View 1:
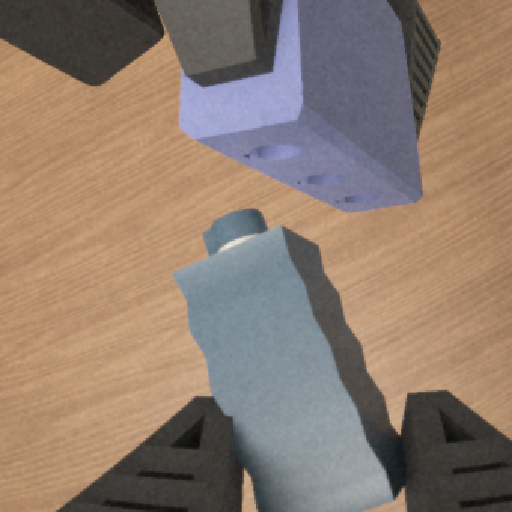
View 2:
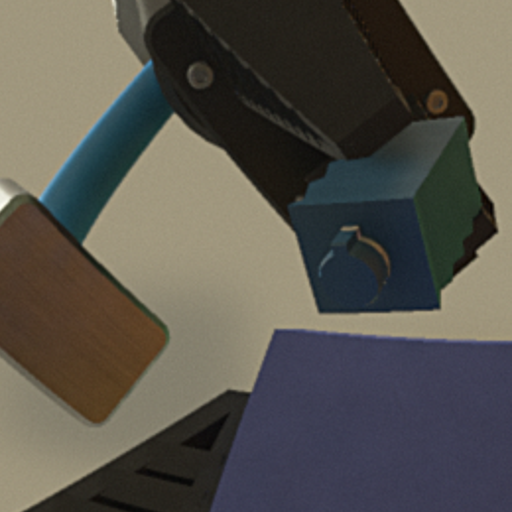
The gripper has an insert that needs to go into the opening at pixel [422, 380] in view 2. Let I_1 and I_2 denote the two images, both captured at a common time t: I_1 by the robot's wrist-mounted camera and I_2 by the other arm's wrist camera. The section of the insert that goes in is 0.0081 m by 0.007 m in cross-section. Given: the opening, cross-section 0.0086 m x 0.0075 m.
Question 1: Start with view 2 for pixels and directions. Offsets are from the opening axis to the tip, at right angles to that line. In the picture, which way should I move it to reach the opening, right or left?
right
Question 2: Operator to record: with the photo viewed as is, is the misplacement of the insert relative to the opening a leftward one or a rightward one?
Leftward
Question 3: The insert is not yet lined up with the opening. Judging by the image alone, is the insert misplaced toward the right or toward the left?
Toward the left
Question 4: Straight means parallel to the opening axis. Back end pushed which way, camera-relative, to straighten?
Toward the camera.
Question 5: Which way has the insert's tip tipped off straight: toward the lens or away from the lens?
Toward the lens, by 18°.
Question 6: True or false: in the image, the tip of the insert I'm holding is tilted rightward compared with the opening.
False
